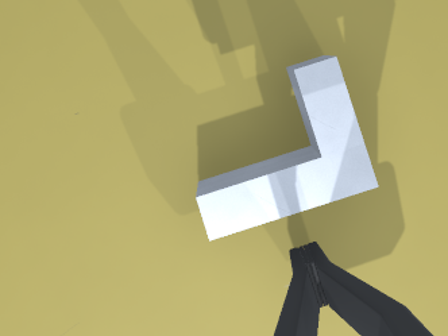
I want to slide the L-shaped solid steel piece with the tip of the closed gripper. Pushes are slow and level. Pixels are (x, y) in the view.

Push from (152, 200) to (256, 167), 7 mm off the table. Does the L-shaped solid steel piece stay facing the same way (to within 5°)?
Yes.
